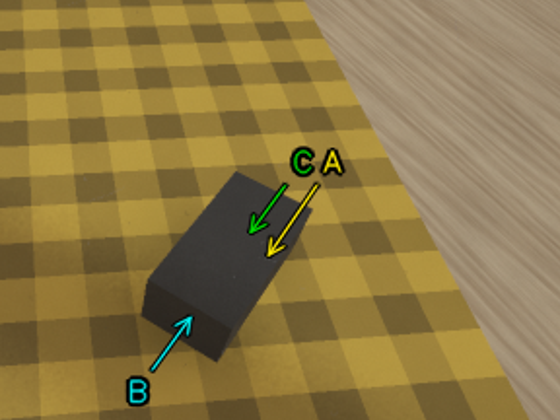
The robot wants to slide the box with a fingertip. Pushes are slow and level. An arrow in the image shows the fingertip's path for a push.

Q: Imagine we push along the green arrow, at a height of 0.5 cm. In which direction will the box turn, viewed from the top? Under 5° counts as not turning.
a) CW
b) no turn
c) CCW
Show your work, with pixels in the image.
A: The push goes from (285, 185) to (250, 232).
In the image, it goes mostly down.
The center of mass is at (226, 262). Projected to the push's height, it's at (222, 274).
The push's line passes through the center of mass.
Pushing down, through the center of mass, slides it with almost no turn.
Answer: b
